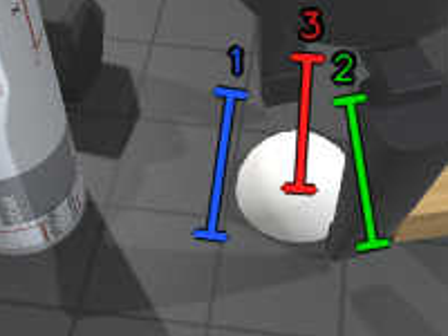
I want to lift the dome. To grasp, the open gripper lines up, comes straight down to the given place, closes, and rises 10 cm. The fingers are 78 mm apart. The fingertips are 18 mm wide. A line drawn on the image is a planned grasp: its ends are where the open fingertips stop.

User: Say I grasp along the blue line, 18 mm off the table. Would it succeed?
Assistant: No.
